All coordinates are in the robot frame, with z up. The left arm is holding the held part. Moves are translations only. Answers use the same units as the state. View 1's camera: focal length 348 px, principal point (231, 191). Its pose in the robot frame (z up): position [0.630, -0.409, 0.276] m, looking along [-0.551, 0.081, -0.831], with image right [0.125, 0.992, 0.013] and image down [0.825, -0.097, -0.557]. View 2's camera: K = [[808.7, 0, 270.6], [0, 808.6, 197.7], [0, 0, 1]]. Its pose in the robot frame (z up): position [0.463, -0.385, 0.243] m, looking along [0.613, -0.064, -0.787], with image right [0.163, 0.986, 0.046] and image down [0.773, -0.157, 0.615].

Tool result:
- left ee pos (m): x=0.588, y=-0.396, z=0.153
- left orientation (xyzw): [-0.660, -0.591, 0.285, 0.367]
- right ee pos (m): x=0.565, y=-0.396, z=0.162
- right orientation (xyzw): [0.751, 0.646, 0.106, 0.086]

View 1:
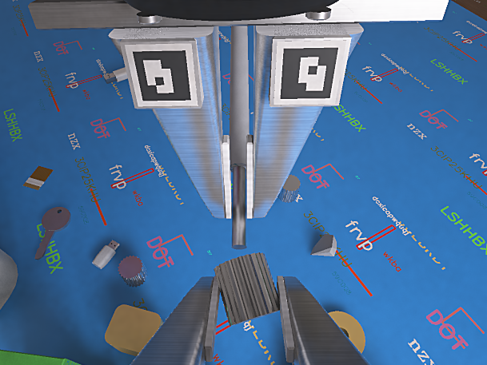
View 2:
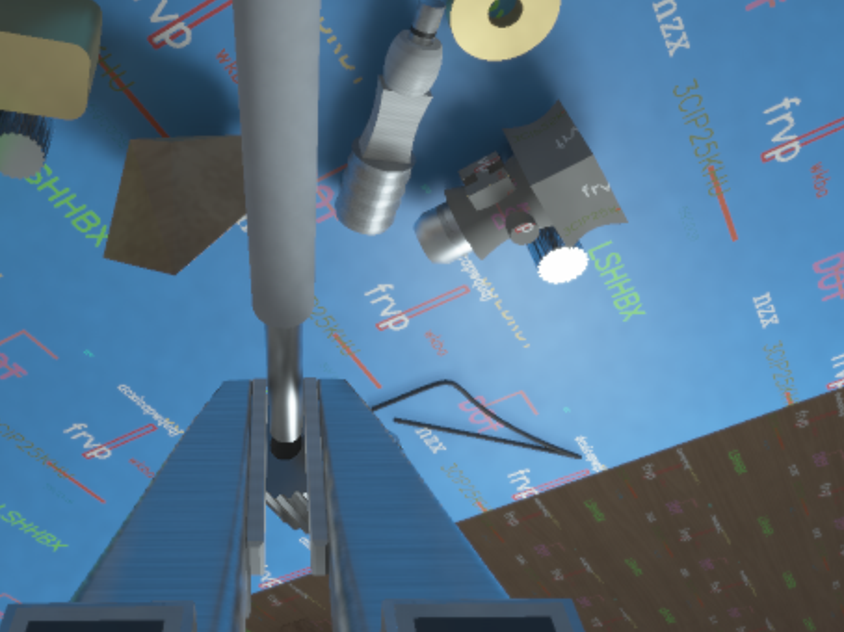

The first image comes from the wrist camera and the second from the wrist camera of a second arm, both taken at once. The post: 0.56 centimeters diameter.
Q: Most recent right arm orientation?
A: [0.751, 0.646, 0.106, 0.086]

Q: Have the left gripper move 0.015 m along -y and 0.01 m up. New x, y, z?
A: x=0.588, y=-0.411, z=0.163

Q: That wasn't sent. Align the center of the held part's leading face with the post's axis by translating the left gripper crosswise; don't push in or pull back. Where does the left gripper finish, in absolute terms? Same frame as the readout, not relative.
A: x=0.588, y=-0.396, z=0.153
